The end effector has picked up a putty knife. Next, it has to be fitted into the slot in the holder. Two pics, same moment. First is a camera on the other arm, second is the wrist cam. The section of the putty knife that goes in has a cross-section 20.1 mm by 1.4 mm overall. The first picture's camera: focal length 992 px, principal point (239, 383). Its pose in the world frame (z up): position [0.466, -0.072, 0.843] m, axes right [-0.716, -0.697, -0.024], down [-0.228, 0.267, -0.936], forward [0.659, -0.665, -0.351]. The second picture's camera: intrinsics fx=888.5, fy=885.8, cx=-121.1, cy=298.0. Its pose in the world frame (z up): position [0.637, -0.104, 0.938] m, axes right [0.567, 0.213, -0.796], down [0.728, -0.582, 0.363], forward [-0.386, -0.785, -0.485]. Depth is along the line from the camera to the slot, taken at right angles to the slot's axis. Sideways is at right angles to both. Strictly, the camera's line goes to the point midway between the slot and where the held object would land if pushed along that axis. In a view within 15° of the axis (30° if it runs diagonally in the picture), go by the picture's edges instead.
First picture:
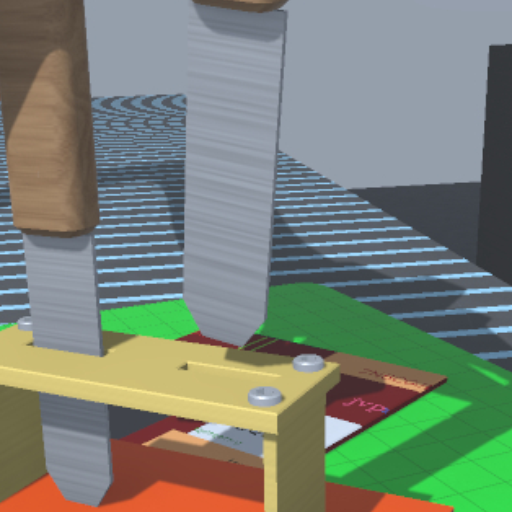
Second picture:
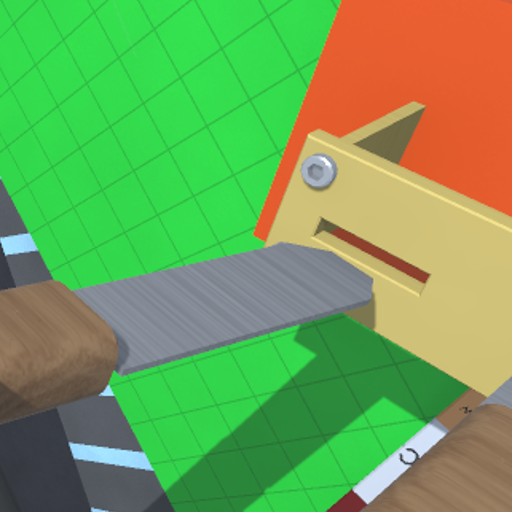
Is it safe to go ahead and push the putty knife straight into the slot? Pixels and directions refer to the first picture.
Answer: Not yet. Swing the putty knife's tail end 4 degrees left and 11 degrees away from the camera, pivoting on its tip. Then slide it straight in.
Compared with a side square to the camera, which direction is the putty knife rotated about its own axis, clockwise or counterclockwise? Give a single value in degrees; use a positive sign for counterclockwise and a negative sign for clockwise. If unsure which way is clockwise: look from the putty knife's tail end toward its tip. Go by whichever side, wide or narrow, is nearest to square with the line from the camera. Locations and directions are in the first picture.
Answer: -27
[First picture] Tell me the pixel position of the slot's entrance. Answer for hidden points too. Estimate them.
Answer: (227, 371)
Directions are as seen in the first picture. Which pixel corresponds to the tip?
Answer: (222, 340)
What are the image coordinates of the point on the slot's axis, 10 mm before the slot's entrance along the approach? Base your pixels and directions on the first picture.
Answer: (225, 329)
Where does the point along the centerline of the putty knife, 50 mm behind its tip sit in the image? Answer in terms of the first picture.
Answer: (232, 117)
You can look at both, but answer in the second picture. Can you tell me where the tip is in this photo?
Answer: (351, 266)
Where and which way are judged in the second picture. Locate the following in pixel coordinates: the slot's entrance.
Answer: (367, 255)
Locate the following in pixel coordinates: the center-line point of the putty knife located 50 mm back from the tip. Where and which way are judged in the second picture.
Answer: (174, 311)
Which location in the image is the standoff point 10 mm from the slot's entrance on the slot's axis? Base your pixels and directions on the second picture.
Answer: (341, 272)
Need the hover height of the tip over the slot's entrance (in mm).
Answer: 8 mm
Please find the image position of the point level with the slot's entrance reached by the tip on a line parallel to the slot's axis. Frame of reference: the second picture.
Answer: (371, 253)
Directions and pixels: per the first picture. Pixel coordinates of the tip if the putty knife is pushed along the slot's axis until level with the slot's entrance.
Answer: (223, 372)
